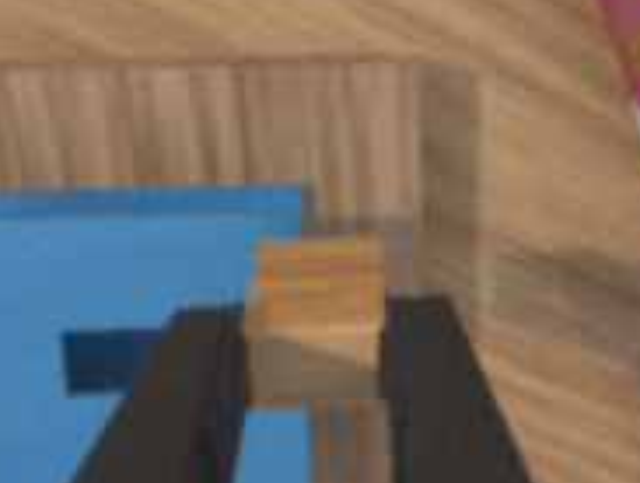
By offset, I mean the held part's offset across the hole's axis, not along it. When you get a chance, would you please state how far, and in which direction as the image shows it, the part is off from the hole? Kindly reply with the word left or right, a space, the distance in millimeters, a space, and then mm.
right 24.2 mm
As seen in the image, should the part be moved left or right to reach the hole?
Left
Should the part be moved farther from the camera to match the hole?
Yes
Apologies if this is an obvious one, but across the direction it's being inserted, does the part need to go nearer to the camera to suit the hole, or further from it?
further
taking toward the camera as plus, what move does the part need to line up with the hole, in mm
-24.0 mm
